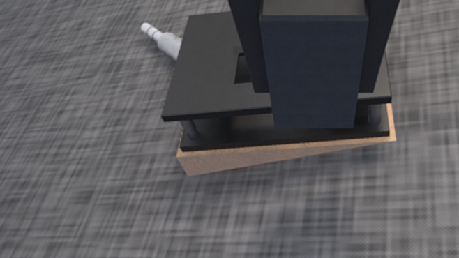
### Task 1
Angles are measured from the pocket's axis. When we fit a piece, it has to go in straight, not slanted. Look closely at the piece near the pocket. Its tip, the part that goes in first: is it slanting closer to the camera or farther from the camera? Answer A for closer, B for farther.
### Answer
B
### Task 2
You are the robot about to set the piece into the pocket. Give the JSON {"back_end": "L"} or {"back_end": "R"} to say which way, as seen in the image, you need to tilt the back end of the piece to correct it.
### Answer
{"back_end": "L"}
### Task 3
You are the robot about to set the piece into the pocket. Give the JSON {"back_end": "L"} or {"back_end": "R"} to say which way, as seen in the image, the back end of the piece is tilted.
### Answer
{"back_end": "R"}
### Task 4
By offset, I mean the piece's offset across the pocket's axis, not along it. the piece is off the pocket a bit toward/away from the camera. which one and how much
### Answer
toward, 39 mm
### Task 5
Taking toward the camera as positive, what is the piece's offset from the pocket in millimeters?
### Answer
39 mm
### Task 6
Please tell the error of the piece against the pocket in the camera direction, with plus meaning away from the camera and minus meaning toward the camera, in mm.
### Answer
-39 mm
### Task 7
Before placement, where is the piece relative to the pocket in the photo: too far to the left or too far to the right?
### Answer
It's too far to the right.
